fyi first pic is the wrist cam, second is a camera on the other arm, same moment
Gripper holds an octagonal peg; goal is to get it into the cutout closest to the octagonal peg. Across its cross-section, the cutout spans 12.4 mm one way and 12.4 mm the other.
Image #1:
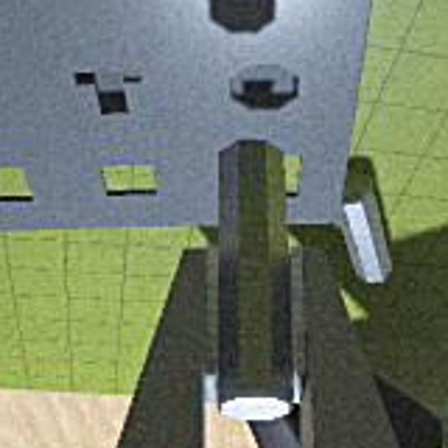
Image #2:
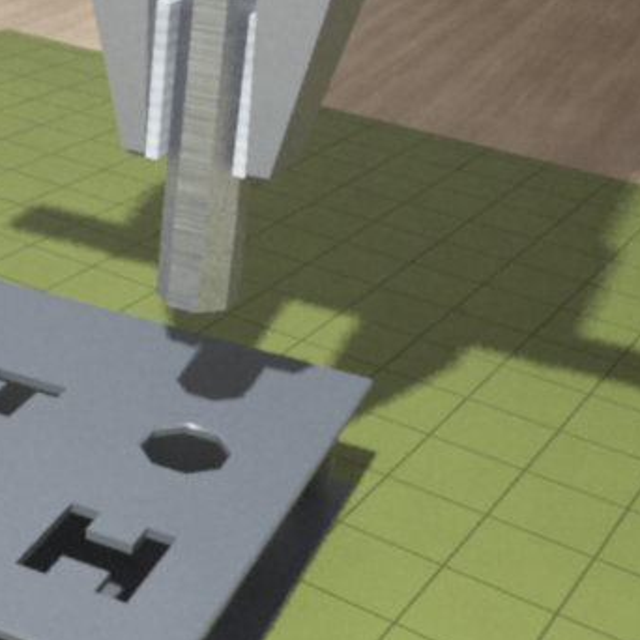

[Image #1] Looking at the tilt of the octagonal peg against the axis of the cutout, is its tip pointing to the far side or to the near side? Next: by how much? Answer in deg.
1.2° to the far side
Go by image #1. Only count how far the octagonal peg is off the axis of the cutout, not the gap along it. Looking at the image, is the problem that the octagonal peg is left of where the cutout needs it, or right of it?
It's left of it.
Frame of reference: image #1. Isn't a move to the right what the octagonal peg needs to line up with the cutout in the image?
Yes
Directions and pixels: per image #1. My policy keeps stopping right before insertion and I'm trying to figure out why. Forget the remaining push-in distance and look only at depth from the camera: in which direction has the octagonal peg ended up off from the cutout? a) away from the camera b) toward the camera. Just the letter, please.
b
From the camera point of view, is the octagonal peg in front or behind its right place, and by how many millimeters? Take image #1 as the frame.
In front, 6.2 mm
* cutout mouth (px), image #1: (264, 88)
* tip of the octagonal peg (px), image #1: (251, 156)
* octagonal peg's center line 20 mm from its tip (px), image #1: (252, 258)
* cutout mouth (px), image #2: (186, 447)
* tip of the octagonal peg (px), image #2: (196, 300)
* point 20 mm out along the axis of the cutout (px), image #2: (199, 325)
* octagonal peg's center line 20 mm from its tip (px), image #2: (209, 166)
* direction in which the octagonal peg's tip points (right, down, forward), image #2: [-0.05, 0.88, 0.47]
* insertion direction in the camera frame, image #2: [-0.05, 0.87, 0.49]
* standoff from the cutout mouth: 20.6 mm
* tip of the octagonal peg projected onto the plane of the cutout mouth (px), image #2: (183, 423)
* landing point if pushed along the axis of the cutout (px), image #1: (248, 67)
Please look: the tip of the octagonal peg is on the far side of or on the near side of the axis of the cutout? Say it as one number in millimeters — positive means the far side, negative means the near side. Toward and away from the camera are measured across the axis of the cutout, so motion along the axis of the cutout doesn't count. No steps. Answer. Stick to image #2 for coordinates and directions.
+6.8
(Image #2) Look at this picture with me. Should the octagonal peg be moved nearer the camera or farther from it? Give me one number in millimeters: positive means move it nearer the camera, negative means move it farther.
+6.8 mm
